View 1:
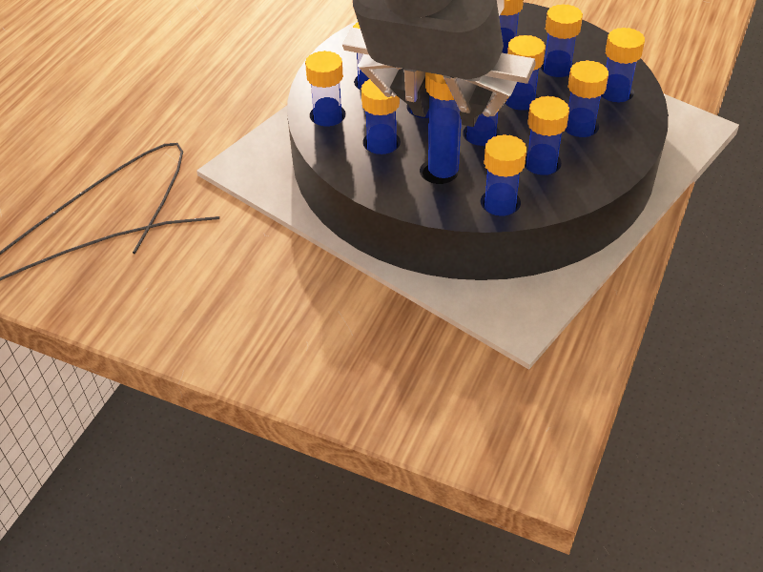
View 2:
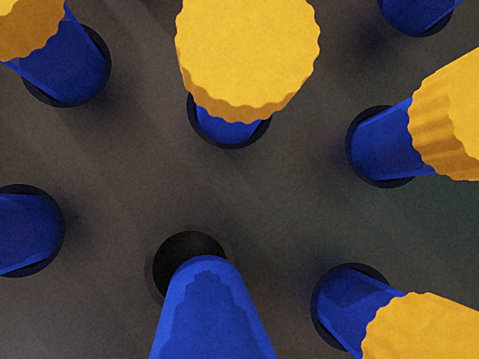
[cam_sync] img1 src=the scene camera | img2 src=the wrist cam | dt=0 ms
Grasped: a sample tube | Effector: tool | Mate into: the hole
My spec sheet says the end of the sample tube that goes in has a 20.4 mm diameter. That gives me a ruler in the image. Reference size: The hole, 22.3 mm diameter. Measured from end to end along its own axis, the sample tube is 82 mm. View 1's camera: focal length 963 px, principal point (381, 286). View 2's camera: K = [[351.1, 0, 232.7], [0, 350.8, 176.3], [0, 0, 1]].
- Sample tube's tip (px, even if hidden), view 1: (443, 168)
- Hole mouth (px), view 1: (439, 170)
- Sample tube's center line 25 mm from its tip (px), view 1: (444, 140)
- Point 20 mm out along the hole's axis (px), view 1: (439, 147)
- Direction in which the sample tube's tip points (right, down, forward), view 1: [0.02, 0.62, 0.79]
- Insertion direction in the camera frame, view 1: [0.02, 0.67, 0.74]
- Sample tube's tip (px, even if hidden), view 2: (206, 291)
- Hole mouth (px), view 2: (190, 269)
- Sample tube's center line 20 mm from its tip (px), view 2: (208, 321)
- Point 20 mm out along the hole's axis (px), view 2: (186, 286)
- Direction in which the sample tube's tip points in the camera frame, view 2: [-0.10, 0.01, 0.99]
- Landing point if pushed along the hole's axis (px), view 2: (206, 285)
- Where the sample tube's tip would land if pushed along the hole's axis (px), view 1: (443, 176)
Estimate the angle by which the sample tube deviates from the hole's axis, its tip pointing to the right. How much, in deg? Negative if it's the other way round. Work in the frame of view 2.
-1
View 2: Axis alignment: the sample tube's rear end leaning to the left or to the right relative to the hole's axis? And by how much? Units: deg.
Right, 1°
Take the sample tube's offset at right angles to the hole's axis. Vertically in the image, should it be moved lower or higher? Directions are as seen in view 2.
Higher
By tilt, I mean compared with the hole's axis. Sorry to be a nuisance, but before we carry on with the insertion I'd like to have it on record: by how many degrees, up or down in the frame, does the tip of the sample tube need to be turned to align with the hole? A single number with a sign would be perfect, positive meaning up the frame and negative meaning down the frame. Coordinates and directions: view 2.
-4°
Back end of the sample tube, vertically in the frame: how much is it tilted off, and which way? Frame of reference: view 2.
4°, down
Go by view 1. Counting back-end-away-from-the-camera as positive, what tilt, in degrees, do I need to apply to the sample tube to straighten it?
4 degrees
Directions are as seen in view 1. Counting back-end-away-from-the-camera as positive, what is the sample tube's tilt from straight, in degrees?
-4 degrees
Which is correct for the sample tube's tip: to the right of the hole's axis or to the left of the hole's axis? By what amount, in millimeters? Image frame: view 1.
Right, 2.8 mm
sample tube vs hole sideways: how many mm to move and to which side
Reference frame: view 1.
2.8 mm, left
